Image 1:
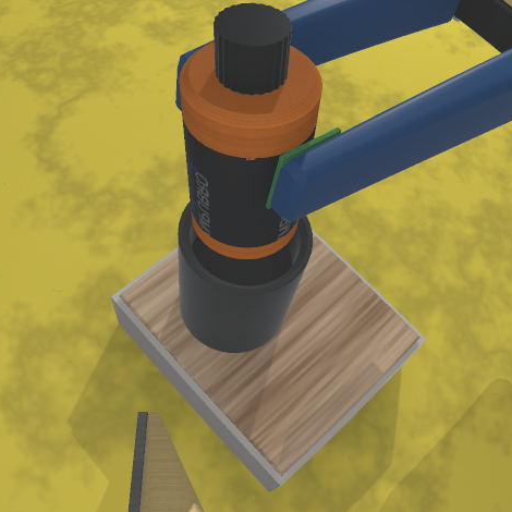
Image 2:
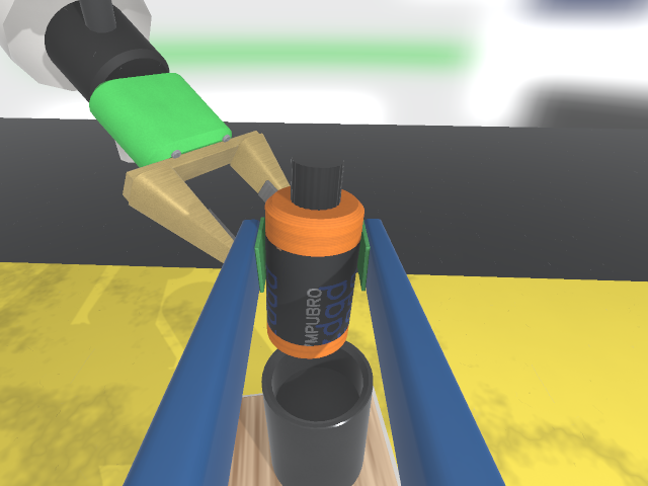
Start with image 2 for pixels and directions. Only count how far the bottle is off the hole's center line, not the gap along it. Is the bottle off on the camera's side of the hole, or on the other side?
the other side
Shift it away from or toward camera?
Toward
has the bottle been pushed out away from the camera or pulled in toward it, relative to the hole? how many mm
pushed out away from the camera, 5.4 mm
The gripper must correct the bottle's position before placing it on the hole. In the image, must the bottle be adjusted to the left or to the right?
To the right
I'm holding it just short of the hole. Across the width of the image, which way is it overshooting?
To the left.
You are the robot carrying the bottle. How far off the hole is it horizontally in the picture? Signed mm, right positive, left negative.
-3.5 mm
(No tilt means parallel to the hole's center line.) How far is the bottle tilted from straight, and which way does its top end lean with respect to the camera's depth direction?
2 degrees, top end away from the camera
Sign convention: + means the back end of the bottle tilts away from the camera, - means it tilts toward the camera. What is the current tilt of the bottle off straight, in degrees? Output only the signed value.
+2
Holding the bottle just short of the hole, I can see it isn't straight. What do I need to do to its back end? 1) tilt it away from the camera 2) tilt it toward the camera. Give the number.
2
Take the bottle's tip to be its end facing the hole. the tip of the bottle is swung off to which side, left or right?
left
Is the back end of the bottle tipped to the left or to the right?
right
